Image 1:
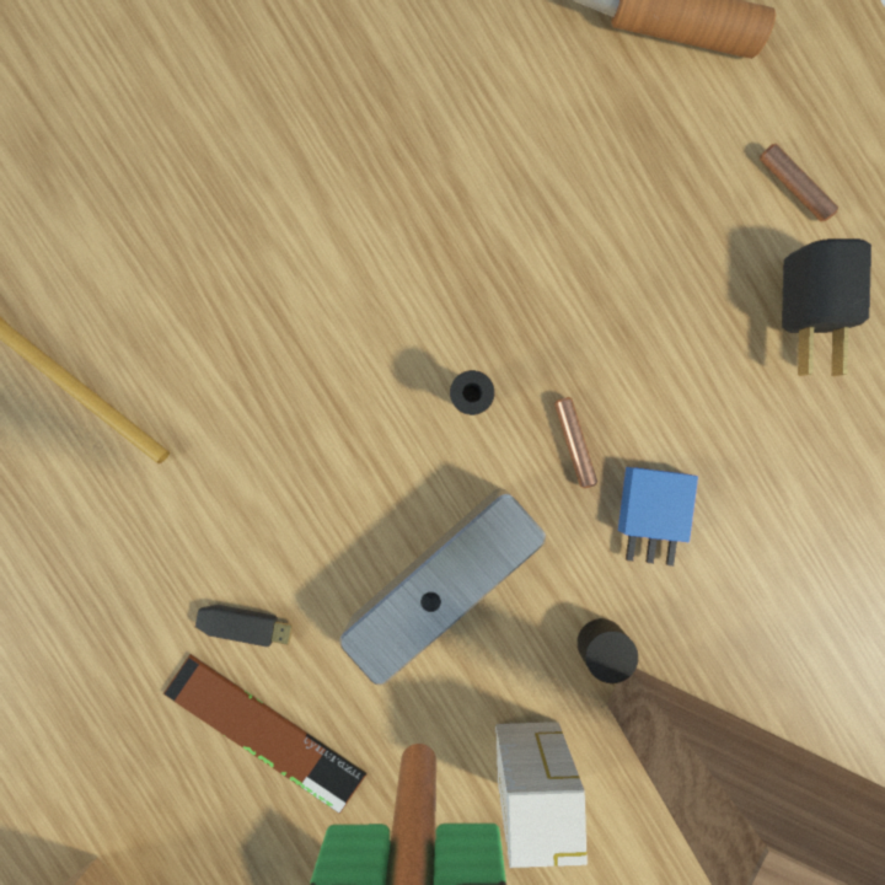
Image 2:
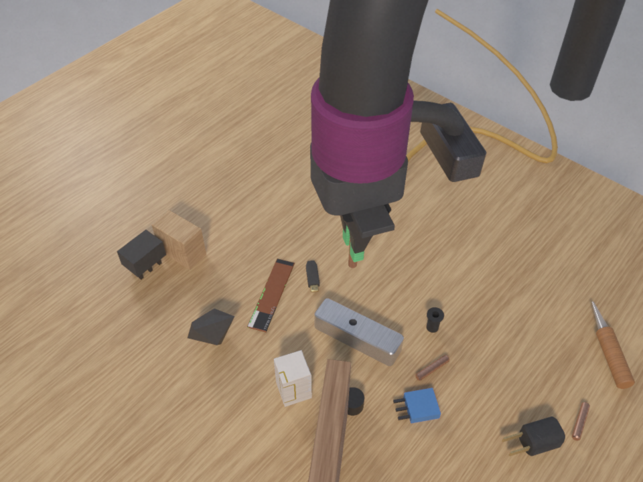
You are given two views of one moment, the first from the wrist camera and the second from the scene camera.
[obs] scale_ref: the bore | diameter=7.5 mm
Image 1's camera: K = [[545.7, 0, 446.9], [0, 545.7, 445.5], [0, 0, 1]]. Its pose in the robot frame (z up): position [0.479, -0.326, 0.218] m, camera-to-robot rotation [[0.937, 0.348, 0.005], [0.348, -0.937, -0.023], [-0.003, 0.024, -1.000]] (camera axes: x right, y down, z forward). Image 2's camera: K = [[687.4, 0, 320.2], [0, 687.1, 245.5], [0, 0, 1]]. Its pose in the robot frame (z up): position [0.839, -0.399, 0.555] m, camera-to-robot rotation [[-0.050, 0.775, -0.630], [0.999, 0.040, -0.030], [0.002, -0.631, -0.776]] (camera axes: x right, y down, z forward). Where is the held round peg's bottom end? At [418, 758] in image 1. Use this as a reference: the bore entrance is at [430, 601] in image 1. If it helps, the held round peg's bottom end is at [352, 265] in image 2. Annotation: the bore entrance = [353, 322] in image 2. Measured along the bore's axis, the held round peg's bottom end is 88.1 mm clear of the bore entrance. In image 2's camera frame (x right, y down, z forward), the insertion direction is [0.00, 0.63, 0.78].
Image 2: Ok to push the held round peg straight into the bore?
No. Move the held round peg 4 mm right and 2 mm farther from the camera. Then guide it straight in.
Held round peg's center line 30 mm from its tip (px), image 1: [410, 882]
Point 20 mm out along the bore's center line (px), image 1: [428, 621]
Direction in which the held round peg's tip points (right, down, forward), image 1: [-0.01, -0.03, 1.00]
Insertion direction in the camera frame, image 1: [0.00, -0.02, 1.00]
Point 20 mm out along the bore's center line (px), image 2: [353, 310]
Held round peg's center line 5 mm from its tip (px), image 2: [352, 261]
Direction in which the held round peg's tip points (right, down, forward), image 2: [0.00, 0.62, 0.78]
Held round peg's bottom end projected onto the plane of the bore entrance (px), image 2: [348, 323]
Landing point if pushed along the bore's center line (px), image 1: [432, 613]
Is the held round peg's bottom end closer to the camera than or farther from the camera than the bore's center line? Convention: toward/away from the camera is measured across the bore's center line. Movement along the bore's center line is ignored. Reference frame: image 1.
Farther
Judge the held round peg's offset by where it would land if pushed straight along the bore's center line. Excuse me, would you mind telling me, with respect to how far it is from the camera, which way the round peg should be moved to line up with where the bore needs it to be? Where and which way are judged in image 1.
Nearer the camera
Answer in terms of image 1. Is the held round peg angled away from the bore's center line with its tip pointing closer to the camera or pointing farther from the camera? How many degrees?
0°
